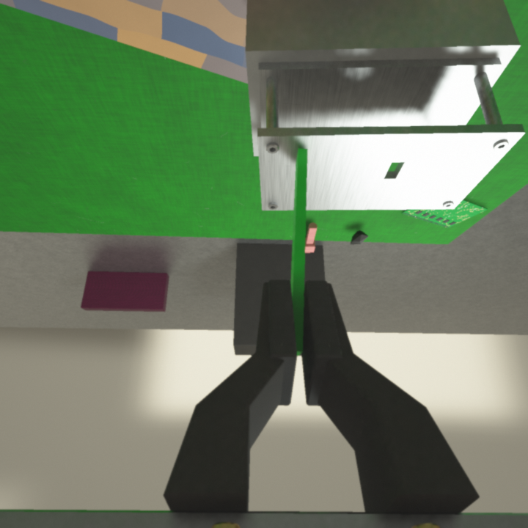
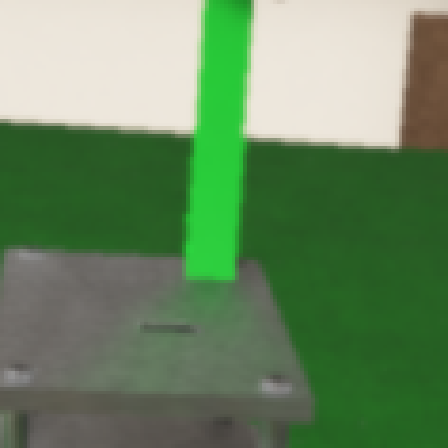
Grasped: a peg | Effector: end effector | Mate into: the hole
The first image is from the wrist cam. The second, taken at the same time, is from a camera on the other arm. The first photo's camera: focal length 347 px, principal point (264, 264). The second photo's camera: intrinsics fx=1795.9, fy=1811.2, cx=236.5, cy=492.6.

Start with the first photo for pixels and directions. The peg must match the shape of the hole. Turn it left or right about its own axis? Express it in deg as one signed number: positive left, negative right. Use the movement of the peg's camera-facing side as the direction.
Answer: 3
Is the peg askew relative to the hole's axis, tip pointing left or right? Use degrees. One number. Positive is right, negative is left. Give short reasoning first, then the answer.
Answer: Tip at (301, 157)
50 mm back along its center line: (297, 276)
If it were straight, that would be at (306, 276)
The difference has a component of 8.4 px left
At about 2.9 px/mm, that's 8.4 / 2.9 = 2.9 mm
Its rear end leans asin(2.9 / 50) = 3° that way, so its tip points right
Answer: 3
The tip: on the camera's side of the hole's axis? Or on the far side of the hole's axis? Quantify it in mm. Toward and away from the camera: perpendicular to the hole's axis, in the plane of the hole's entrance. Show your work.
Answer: The first photo: tip at (301, 157), hole at (393, 170)
The second photo: tip at (209, 276), hole at (169, 327)
Let g be the gap along the axis, d the offset away from the first photo's camera, and s the offset to the right in the first photo
s ≈ -35.5 mm
In the first photo it looks -13.4 mm out along the axis: 0.83 g + 0.56 d + 0.08 s = -13.4
In the second photo it looks 7.5 mm across the axis (right is positive): -0.95 d + 0.32 s = 7.5
Solving: g = 0.7 mm, d = -19.9 mm
Answer: 19.9 mm to the camera's side
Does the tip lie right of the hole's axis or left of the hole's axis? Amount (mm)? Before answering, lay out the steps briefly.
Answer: Tip at (301, 157), hole at (393, 170)
Gap along the axis ≈ 0.3 mm
Pushed straight in, it lands at (301, 156)
Its miss has a component of 90.5 px left
Scale that way ≈ 2.55 px/mm
Offset = 90.5 / 2.55 = 35.5 mm
Answer: 35.5 mm left
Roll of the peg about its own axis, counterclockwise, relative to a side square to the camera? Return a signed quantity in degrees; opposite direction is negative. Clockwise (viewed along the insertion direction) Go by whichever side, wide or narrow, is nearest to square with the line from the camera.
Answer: -6
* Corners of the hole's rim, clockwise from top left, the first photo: (392, 162), (404, 162), (395, 178), (383, 178)
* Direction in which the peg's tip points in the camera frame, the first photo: [0.07, -0.93, 0.37]
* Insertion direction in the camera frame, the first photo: [0.00, -0.93, 0.37]
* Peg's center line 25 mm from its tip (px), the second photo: (218, 150)
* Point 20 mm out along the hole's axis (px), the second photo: (176, 217)
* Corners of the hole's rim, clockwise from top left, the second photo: (138, 322), (199, 325), (201, 332), (138, 330)
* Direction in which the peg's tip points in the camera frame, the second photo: [-0.07, 0.96, 0.29]
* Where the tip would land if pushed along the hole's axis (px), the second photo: (209, 278)
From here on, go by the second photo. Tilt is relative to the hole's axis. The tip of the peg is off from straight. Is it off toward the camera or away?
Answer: toward
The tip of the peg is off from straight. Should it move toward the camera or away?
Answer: away
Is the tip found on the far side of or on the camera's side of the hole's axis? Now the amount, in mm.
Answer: 40.0 mm to the far side
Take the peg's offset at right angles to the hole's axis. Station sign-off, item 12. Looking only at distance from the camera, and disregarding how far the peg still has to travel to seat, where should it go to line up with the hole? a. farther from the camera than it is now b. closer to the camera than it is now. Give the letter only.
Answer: b
